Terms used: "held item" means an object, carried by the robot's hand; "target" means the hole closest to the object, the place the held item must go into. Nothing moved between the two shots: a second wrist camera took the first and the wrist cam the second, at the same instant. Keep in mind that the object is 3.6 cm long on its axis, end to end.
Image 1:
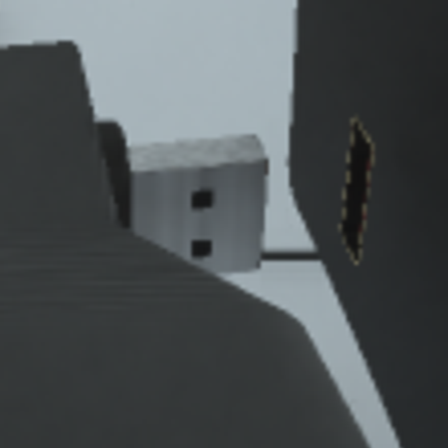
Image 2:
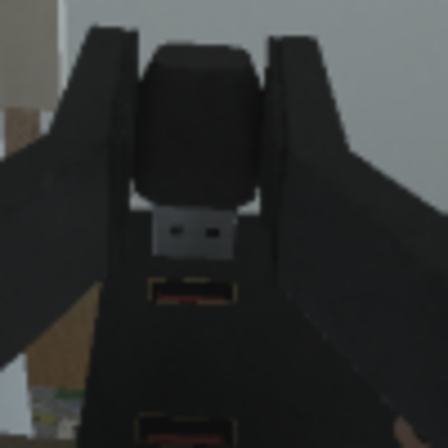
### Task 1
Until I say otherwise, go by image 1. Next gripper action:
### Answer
It's lined up and straight, so guide it straight in.
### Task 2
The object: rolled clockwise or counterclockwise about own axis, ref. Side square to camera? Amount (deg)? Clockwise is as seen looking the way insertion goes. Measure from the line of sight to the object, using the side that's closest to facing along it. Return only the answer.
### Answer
36° clockwise
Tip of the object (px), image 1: [259, 203]
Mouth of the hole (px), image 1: [356, 192]
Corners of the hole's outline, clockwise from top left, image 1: [354, 117], [372, 147], [357, 264], [341, 232]
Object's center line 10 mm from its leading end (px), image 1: [148, 214]
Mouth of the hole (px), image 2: [191, 291]
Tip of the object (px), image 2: [193, 250]
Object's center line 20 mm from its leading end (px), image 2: [197, 148]
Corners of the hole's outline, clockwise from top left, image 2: [150, 279], [232, 283], [233, 303], [149, 299]
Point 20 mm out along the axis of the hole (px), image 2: [195, 196]
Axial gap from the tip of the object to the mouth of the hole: 9.2 mm
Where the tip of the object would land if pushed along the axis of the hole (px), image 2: [191, 292]
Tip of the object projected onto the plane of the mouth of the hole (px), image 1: [357, 192]
